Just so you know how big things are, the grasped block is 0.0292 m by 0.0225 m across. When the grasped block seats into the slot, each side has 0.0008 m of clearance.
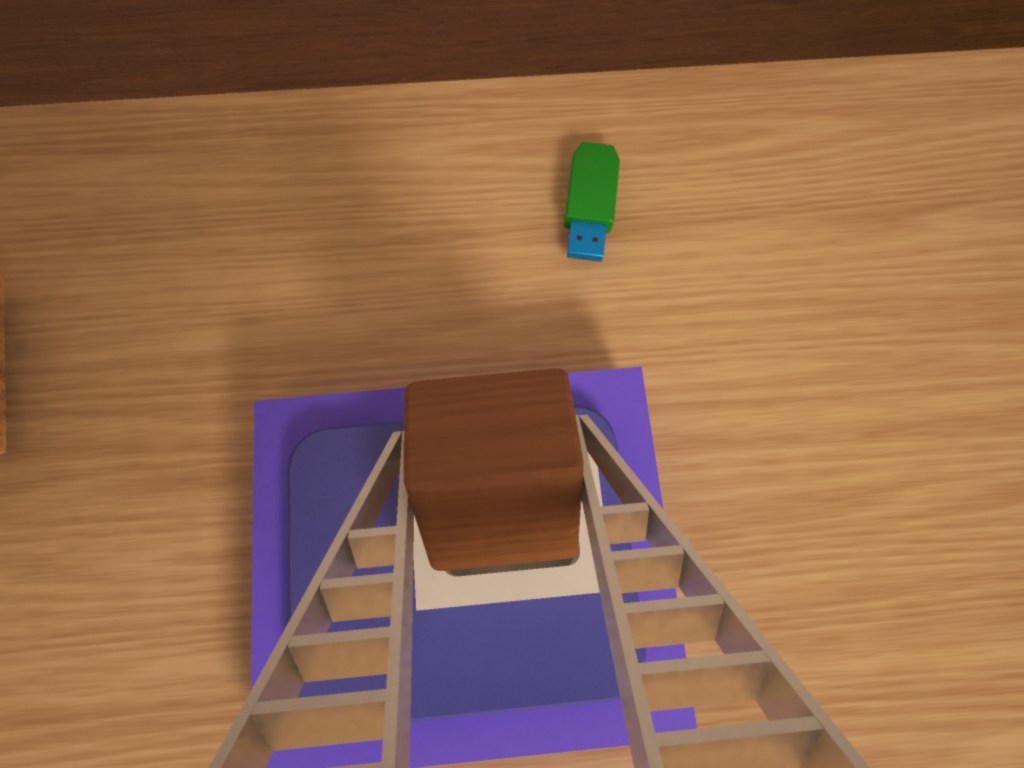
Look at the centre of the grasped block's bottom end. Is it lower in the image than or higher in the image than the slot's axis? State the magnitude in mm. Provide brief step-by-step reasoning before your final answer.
Lower end at (500, 515), slot at (507, 516)
Gap along the axis ≈ 15.8 mm
Pushed straight in, it lands at (501, 522)
Its miss has a component of 6.5 px down in the image
Scale that way ≈ 4.48 px/mm
Offset = 6.5 / 4.48 = 1.5 mm
So: 1.5 mm lower
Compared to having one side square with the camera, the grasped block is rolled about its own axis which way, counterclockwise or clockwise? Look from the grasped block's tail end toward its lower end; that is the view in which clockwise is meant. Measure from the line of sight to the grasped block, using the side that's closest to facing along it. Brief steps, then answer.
Across its lower end, its midline runs from (434, 521) to (566, 508)
Square to the camera, that would run from (434, 523) to (566, 507)
So it's rolled about 2° clockwise
So: clockwise
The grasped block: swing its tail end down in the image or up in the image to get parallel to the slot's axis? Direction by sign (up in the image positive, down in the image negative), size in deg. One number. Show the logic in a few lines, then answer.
Lower end at (500, 515)
30 mm back along its center line: (490, 432)
If it were straight, that would be at (498, 495)
The difference has a component of 65.5 px up in the image
At about 5.91 px/mm, that's 65.5 / 5.91 = 11.1 mm
Its tail end leans asin(11.1 / 30) = 22° that way, so its lower end points down in the image
So: -22
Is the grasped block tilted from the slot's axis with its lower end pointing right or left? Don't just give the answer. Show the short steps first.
Lower end at (500, 515)
30 mm back along its center line: (490, 432)
If it were straight, that would be at (498, 495)
The difference has a component of 8.3 px left
At about 5.97 px/mm, that's 8.3 / 5.97 = 1.4 mm
Its tail end leans asin(1.4 / 30) = 3° that way, so its lower end points right
So: right
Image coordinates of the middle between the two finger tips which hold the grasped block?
(491, 434)
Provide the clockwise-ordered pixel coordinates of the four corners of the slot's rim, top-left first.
(436, 470), (569, 457), (581, 564), (443, 578)
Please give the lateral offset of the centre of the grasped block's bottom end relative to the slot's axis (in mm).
2.0
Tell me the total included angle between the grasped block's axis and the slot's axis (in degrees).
22
